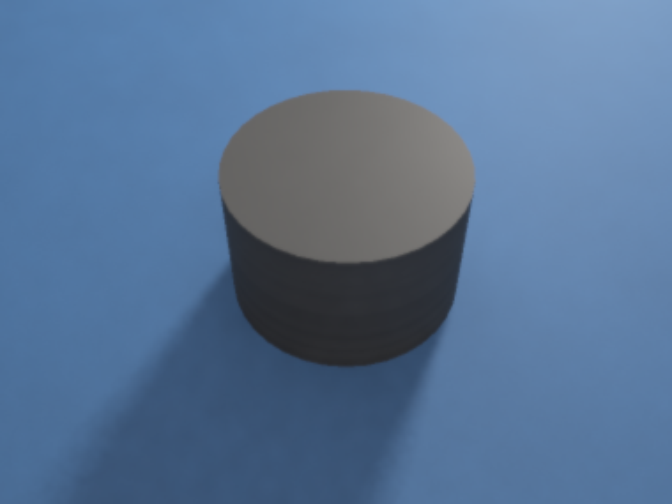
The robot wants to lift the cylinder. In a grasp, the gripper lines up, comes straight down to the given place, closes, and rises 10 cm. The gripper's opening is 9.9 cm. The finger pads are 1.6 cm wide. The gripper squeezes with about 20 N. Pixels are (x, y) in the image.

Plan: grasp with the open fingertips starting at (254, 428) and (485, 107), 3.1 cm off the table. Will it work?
Yes.
